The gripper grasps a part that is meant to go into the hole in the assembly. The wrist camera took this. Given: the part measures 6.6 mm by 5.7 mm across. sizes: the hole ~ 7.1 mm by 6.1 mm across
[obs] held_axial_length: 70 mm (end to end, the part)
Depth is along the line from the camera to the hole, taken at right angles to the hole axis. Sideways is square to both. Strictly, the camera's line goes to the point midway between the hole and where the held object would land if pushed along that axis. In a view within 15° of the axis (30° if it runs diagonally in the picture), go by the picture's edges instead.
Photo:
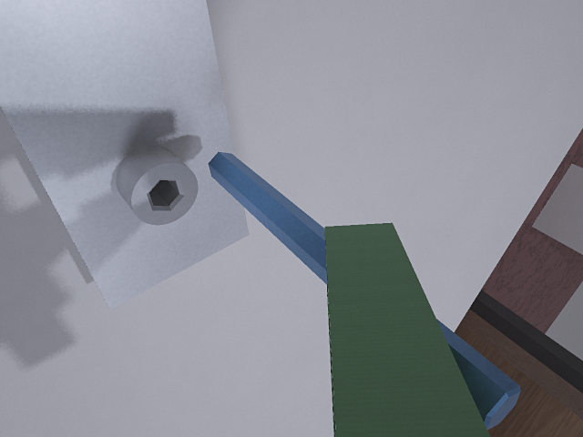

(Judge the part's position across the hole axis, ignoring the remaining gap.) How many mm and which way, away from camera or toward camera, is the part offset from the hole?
2.3 mm away from the camera.

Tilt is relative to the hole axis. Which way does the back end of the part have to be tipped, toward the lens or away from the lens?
Away from the lens

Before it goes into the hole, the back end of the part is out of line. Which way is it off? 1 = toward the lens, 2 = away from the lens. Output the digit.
1

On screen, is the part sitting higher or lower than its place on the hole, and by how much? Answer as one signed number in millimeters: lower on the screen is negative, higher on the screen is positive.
+12.8 mm

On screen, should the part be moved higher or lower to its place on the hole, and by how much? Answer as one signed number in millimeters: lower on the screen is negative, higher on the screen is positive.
-12.8 mm

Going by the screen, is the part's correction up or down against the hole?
The correction is down on the screen.
